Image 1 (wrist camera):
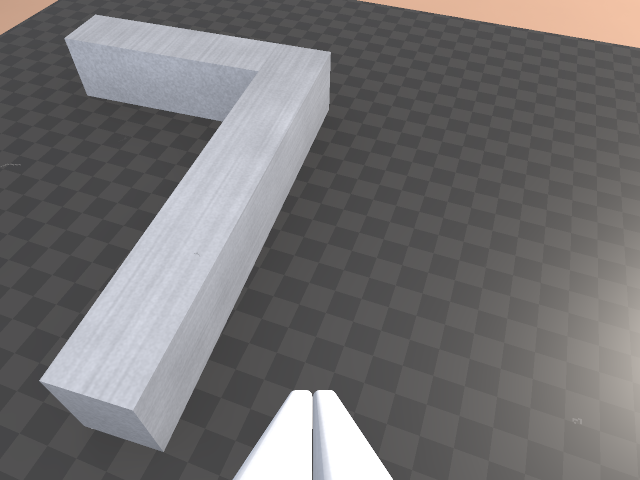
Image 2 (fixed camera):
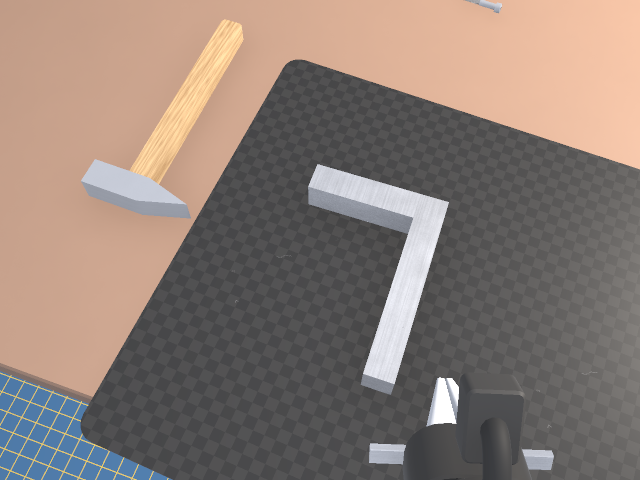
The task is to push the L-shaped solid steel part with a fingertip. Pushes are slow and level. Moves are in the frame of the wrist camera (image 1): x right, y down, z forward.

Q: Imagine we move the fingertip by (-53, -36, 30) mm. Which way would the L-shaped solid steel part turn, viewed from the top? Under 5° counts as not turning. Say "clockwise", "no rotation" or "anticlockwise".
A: clockwise

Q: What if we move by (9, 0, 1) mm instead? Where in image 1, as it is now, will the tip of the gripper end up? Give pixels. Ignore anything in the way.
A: (349, 404)
